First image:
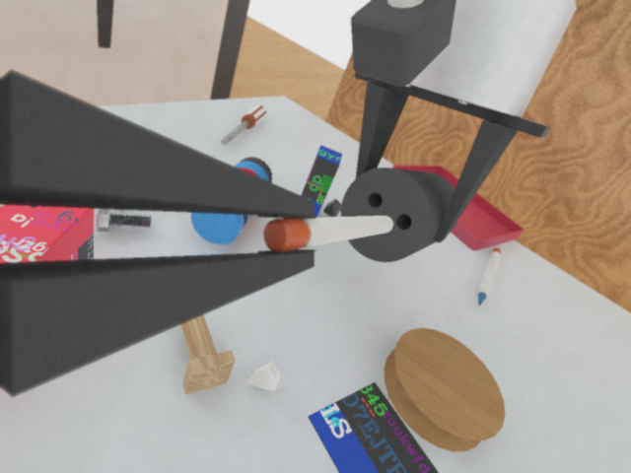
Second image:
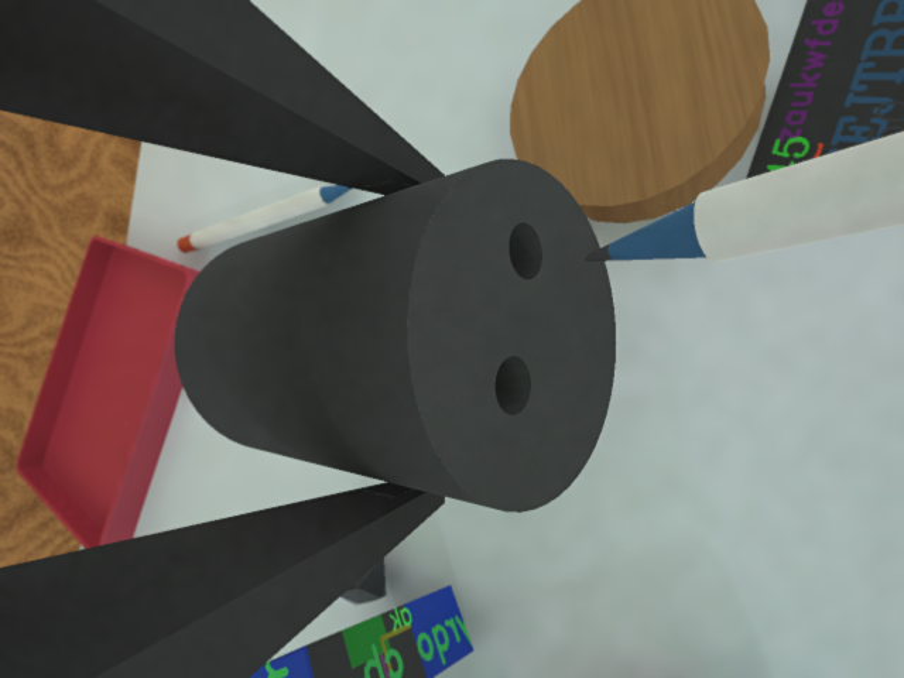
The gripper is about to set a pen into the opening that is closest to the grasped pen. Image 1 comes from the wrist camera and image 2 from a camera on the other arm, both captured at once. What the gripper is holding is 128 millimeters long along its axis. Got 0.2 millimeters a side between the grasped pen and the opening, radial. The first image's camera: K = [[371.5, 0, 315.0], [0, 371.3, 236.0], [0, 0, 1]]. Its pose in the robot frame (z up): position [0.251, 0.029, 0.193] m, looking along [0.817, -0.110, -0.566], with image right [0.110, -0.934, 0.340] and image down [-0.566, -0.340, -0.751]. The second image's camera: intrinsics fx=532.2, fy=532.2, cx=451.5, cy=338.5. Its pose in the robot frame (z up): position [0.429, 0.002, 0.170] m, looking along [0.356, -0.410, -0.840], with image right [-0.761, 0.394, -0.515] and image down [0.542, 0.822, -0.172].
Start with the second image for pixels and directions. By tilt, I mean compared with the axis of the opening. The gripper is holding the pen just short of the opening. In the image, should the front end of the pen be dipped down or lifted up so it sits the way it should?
up

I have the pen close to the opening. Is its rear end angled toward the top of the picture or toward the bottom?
Top

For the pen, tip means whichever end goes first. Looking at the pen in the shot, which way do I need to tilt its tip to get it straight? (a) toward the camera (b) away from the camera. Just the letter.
a

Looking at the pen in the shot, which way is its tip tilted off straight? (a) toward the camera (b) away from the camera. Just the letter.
b
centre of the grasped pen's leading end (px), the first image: [393, 223]
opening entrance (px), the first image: [403, 221]
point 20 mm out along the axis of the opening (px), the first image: [391, 224]
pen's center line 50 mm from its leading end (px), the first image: [366, 226]
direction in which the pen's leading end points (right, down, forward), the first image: [0.44, -0.06, 0.90]
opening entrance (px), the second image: [526, 251]
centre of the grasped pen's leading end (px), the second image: [586, 258]
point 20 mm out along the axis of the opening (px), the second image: [642, 231]
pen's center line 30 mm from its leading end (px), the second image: [810, 202]
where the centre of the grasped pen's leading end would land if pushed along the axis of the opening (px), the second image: [530, 266]
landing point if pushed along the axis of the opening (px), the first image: [399, 221]
